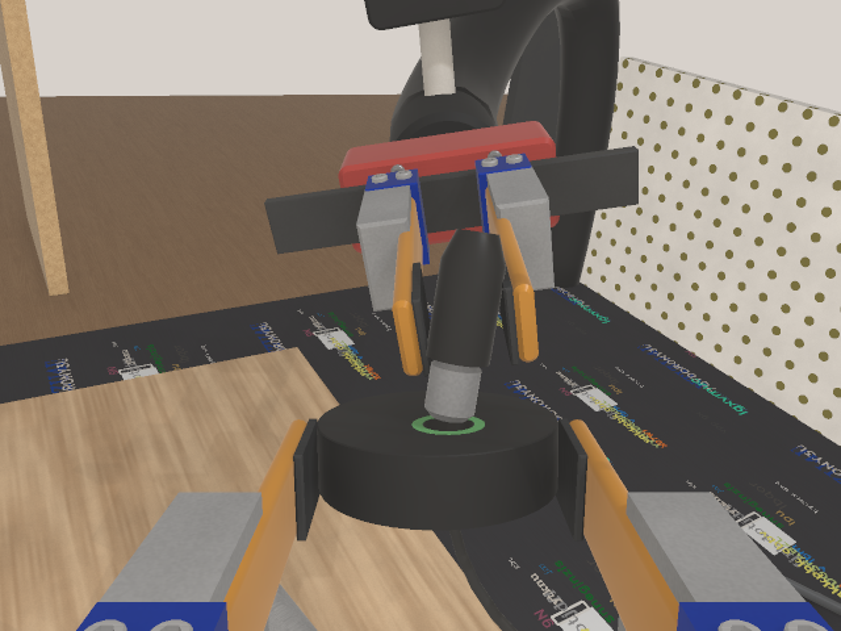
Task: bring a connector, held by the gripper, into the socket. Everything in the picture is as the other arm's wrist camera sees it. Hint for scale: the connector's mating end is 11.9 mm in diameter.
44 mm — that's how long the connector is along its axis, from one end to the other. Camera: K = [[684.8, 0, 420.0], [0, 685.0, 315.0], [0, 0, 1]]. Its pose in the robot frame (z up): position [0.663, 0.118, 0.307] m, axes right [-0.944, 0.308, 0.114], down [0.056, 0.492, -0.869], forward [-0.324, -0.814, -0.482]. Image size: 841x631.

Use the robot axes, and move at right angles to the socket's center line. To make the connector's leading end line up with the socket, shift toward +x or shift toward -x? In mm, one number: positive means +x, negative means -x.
-0.8
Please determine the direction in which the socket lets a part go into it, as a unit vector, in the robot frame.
[0.00, 0.40, -0.92]
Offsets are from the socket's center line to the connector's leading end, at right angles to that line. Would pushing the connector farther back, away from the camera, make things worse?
No
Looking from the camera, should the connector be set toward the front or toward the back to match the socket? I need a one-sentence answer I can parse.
It should be set toward the back.
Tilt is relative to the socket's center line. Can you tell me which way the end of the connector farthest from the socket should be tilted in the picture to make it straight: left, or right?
Left
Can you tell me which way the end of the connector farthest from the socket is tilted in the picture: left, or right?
Right
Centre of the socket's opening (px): (448, 424)
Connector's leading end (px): (448, 417)
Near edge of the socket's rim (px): (448, 431)
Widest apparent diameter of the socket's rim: 52 px
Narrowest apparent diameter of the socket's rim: 14 px
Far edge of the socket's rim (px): (448, 417)
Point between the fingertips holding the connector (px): (466, 334)
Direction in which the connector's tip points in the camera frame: [-0.15, 0.98, 0.13]
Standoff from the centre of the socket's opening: 2.2 mm
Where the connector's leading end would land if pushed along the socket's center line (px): (448, 426)
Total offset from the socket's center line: 2.1 mm
